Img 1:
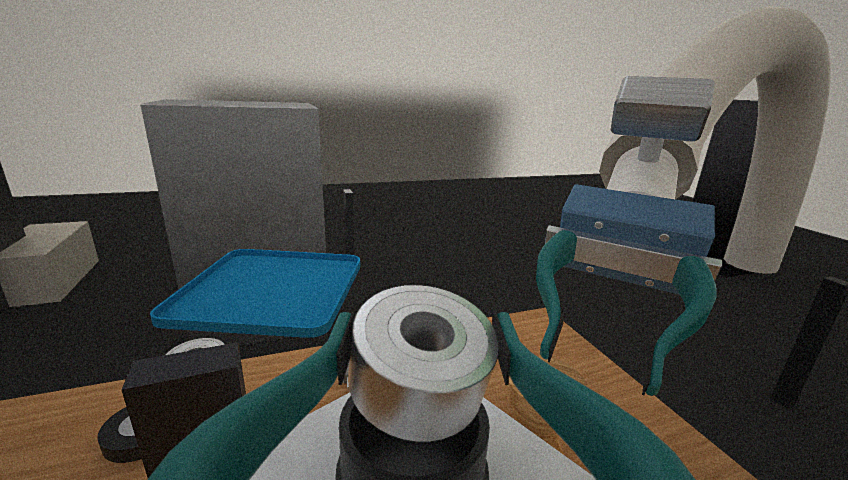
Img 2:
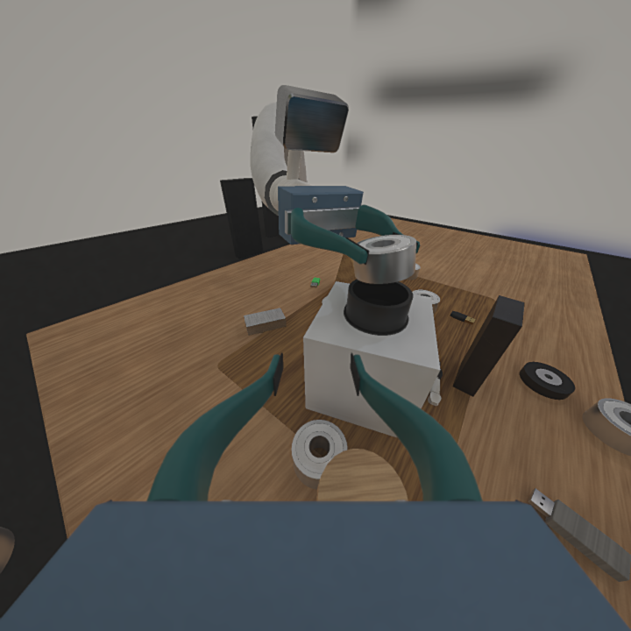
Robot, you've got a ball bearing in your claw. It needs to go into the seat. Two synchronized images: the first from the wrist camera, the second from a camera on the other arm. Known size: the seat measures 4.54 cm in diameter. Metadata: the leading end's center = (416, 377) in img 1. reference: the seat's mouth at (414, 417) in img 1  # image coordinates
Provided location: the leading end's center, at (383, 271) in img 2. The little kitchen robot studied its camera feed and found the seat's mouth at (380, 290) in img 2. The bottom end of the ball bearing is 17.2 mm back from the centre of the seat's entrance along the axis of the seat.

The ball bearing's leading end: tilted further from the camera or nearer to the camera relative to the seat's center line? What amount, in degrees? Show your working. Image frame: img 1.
If it were straight, the ball bearing would be seen about 50° from end-on
It's seen about 41° from end-on
Its top leans 50 - 41 = 9° nearer to the camera, so its leading end points further from the camera
Answer: further, 9°

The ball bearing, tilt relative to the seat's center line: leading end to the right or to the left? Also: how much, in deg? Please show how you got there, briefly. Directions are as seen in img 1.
Leading end at (416, 377)
20 mm back along its center line: (426, 334)
If it were straight, that would be at (418, 326)
The difference has a component of 8.3 px to the right
At about 3.19 px/mm, that's 8.3 / 3.19 = 2.6 mm
Its top leans asin(2.6 / 20) = 7° that way, so its leading end points to the left
Answer: left, 7°

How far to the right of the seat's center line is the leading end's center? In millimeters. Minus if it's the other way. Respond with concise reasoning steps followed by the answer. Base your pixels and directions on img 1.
Leading end at (416, 377), seat at (414, 417)
Gap along the axis ≈ 17.2 mm
Pushed straight in, it lands at (414, 417)
Its miss has a component of 0.1 px to the right
Scale that way ≈ 2.85 px/mm
Offset = 0.1 / 2.85 = 0.0 mm
Answer: 0.0
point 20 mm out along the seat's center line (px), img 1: (416, 371)
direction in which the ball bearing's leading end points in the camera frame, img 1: [-0.17, 0.84, 0.51]
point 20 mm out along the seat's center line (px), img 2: (384, 267)
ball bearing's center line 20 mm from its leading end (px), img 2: (382, 245)
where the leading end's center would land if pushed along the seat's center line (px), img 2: (380, 290)
